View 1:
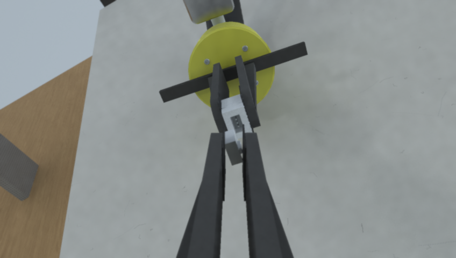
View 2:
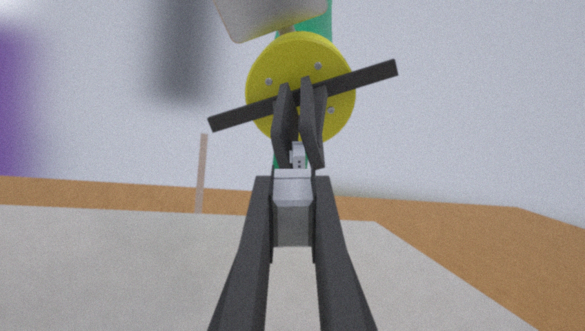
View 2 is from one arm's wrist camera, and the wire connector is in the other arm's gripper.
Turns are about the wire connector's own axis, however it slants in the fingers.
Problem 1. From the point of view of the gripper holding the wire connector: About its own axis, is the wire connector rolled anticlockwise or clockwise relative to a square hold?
anticlockwise
